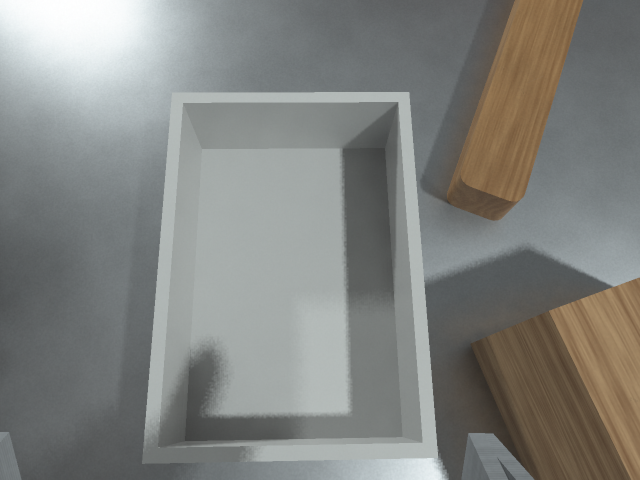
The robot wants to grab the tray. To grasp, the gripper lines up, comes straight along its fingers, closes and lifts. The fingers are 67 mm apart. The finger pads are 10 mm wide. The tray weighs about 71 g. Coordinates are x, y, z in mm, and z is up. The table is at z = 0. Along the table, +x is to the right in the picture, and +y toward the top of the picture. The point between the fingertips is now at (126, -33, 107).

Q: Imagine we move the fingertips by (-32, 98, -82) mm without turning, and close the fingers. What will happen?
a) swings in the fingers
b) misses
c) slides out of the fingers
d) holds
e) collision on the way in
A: d

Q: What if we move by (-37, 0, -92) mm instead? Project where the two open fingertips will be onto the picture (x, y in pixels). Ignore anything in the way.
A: (53, 432) and (267, 433)
